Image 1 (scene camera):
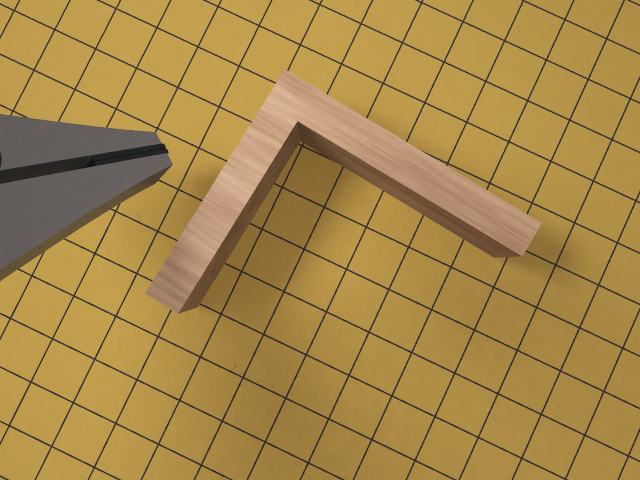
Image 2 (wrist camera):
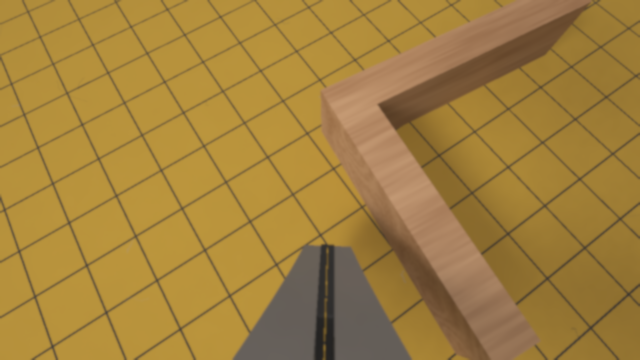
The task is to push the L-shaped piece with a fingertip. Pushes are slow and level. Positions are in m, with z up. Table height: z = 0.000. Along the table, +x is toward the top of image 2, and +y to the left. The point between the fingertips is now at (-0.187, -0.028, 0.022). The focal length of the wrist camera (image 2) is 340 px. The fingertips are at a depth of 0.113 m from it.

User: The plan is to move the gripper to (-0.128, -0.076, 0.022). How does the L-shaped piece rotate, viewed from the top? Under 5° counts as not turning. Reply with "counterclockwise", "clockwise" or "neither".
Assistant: neither
